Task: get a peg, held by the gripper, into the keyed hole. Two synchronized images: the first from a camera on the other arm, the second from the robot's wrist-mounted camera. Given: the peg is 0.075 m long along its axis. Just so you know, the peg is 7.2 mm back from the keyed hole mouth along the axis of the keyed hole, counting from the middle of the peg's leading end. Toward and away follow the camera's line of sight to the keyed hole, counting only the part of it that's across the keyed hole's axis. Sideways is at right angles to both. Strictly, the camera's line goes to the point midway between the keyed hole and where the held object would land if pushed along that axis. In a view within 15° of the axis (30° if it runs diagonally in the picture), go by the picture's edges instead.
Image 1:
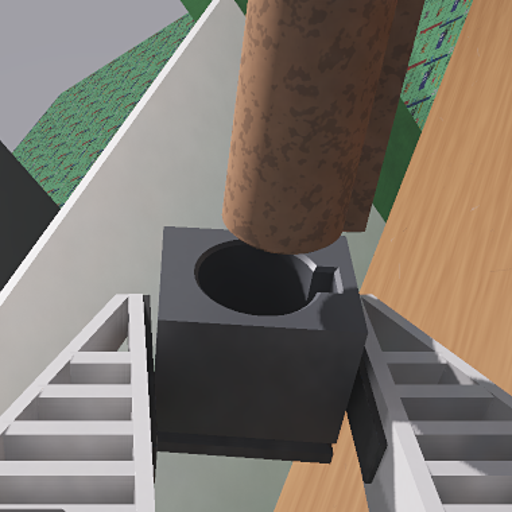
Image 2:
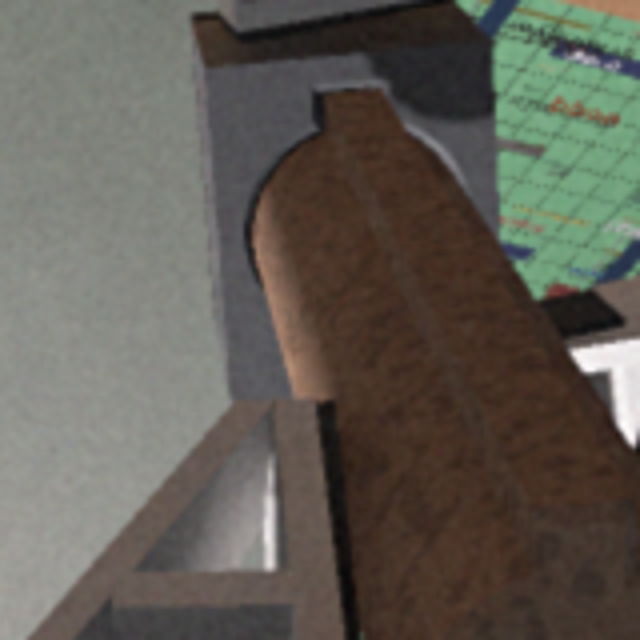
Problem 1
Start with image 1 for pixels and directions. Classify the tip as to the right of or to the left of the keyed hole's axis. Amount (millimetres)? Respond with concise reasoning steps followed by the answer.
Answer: Tip at [281, 222], keyed hole at [258, 275]
Gap along the axis ≈ 7.2 mm
Pushed straight in, it lands at [272, 273]
Its miss has a component of 14.0 px right
Scale that way ≈ 8.52 px/mm
Offset = 14.0 / 8.52 = 1.6 mm
Answer: Right, 1.6 mm
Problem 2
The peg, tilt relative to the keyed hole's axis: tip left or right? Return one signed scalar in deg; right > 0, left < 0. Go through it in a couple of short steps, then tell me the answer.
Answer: Tip at [281, 222]
20 mm back along its center line: [312, 50]
If it were straight, that would be at [311, 50]
The difference has a component of 0.5 px right
At about 10.42 px/mm, that's 0.5 / 10.42 = 0.0 mm
Its back end leans asin(0.0 / 20) = 0° that way
Answer: 0
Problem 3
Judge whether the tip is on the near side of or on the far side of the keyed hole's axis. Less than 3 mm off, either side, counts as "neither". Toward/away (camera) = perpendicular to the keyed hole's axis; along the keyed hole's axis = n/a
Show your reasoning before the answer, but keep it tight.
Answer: Image 1: tip at [281, 222], keyed hole at [258, 275]
Image 2: tip at [360, 230], keyed hole at [358, 228]
Let g be the gap along the axis, d the offset away from image 1's camera, and s the offset to the right in image 1
s ≈ 1.6 mm
In image 1 it looks 6.3 mm out along the axis: 0.81 g + 0.59 d - 0.01 s = 6.3
In image 2 it looks 0.0 mm across the axis (right is positive): -0.88 d + 0.47 s = 0.0
Solving: g = 7.2 mm, d = 0.9 mm
Answer: neither
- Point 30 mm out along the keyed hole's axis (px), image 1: [298, 23]
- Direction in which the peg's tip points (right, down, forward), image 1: [-0.01, 0.75, 0.66]
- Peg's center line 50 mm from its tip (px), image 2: [483, 501]
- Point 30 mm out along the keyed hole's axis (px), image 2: [417, 361]
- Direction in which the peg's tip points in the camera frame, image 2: [-0.02, -0.35, 0.93]
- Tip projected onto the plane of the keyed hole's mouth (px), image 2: [348, 203]
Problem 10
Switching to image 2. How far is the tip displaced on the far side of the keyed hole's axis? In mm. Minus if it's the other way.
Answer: -1.8
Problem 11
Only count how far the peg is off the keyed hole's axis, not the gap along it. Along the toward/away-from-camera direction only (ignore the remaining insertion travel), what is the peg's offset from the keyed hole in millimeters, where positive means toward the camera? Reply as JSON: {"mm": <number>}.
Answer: {"mm": 1.8}
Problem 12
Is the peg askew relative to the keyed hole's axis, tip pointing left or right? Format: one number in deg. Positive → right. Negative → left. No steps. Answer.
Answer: 0
